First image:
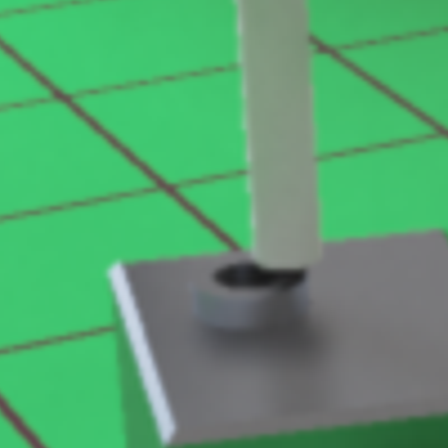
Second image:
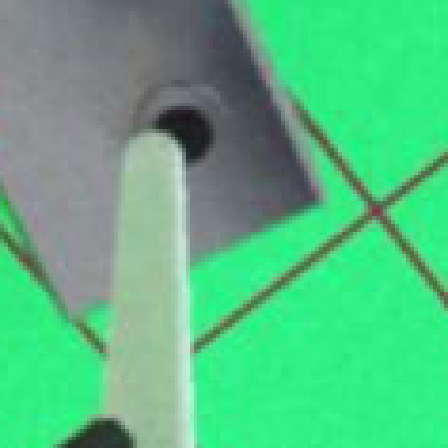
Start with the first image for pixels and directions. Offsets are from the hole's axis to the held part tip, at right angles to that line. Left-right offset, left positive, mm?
-4.1 mm

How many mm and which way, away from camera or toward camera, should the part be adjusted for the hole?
1.5 mm toward the camera.
